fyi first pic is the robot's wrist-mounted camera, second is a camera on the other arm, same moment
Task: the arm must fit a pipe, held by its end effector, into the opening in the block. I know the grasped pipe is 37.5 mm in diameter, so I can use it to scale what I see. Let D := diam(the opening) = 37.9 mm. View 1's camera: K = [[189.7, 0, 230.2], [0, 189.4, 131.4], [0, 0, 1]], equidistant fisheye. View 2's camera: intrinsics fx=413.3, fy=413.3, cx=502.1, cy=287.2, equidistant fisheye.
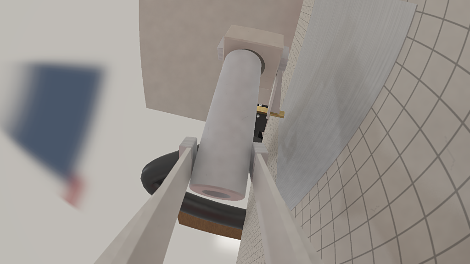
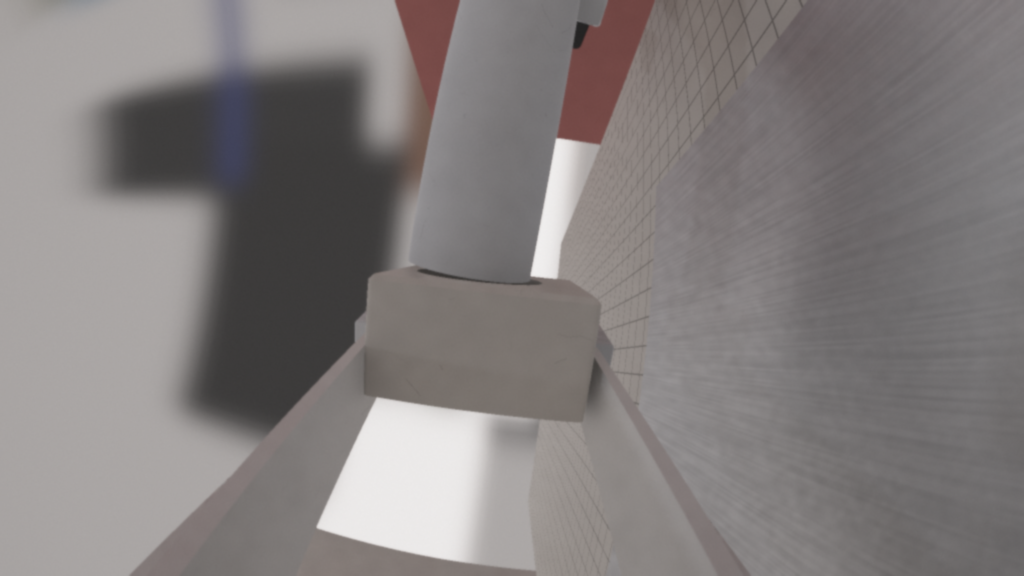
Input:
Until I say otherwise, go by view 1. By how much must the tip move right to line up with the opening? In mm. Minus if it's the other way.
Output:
3.6
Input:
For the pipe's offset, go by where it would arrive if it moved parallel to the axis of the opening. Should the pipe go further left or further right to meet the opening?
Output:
right
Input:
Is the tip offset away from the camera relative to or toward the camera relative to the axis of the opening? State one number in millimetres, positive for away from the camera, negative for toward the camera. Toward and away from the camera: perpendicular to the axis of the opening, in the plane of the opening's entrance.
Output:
-0.3
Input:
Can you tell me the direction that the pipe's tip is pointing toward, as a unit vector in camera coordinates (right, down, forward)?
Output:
[0.17, -0.85, 0.50]
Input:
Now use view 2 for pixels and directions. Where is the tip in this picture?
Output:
(469, 268)
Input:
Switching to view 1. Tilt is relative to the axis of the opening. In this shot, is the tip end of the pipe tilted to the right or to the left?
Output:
It's tilted to the left.
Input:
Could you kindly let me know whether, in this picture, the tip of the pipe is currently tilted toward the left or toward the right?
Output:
The tip is tilted toward the left.
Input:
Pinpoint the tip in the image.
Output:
(242, 64)
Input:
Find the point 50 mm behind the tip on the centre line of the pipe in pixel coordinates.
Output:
(235, 101)
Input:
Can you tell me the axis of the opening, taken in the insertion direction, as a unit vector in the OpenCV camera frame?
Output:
[0.24, -0.80, 0.55]
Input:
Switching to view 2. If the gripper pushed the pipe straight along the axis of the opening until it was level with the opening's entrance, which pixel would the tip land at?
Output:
(468, 274)
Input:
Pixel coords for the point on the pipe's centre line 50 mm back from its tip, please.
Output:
(498, 107)
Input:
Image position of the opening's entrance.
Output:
(479, 276)
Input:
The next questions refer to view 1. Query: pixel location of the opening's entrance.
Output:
(246, 64)
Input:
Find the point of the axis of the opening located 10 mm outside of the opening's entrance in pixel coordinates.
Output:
(244, 70)
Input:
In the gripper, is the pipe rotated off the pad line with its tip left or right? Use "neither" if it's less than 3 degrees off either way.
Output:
Right
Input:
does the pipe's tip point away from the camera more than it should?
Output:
no
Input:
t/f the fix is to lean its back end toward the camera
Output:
true
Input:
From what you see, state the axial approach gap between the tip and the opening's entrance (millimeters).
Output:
1.9 mm
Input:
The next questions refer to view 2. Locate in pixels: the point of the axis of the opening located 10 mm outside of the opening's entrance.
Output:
(483, 243)
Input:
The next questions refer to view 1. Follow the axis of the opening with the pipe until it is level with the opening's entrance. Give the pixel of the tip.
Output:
(243, 63)
